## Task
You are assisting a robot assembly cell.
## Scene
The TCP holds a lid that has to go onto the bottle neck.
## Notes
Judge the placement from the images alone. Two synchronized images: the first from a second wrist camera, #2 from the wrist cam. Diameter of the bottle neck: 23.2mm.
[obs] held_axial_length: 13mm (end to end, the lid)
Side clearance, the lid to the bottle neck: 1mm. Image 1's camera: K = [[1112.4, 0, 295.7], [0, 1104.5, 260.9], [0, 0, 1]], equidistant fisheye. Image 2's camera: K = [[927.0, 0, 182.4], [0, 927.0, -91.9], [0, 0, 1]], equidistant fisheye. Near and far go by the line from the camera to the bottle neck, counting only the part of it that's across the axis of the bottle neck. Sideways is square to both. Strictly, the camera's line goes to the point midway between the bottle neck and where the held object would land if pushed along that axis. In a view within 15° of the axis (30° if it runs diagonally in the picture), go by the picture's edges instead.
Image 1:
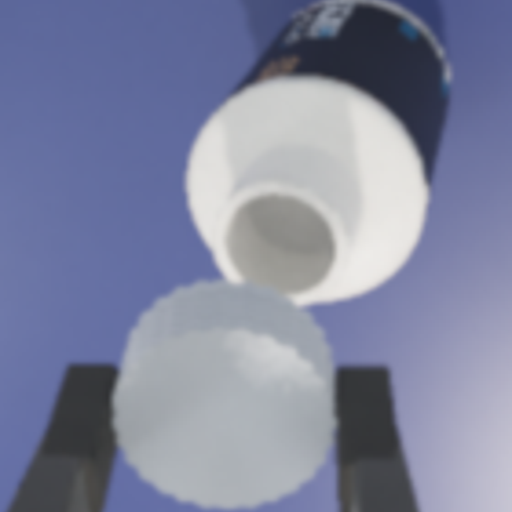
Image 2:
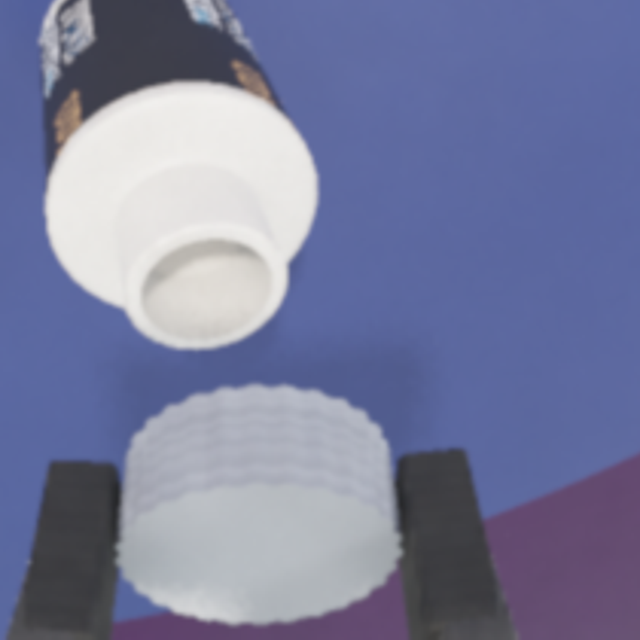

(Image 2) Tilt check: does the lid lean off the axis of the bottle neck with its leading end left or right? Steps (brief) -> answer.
Leading end at [257, 468]
10 mm back along its center line: [258, 540]
If it were straight, that would be at [278, 537]
The difference has a component of 19.9 px left
At about 9.8 px/mm, that's 19.9 / 9.8 = 2.0 mm
Its tail end leans asin(2.0 / 10) = 12° that way, so its leading end points right
Final answer: Right

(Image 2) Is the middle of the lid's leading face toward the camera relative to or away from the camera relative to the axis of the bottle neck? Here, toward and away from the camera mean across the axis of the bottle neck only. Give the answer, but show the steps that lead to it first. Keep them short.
Image 2: leading end at [257, 468], bottle neck at [207, 291]
Image 1: leading end at [228, 370], bottle neck at [279, 245]
Let g be the gap along the axis, d the offset away from image 2's camera, and s the offset to the right in image 2
s ≈ -0.1 mm
In image 2 it looks 21.3 mm out along the axis: 0.66 g + 0.75 d = 21.3
In image 1 it looks 18.6 mm out along the axis: 0.5 g - 0.73 d + 0.46 s = 18.6
Solving: g = 34.5 mm, d = -1.9 mm
Final answer: Toward

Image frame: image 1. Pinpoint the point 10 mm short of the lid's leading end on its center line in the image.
[224, 411]

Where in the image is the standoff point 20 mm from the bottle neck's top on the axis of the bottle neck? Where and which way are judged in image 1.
[250, 306]

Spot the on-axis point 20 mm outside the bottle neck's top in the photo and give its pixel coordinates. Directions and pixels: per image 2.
[235, 390]

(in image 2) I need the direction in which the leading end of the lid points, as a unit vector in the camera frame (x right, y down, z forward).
[0.05, -0.31, 0.95]

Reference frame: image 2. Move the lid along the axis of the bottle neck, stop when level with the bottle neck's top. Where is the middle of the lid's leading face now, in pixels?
[203, 281]

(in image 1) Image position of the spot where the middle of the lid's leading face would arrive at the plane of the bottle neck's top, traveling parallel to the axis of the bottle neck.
[282, 256]
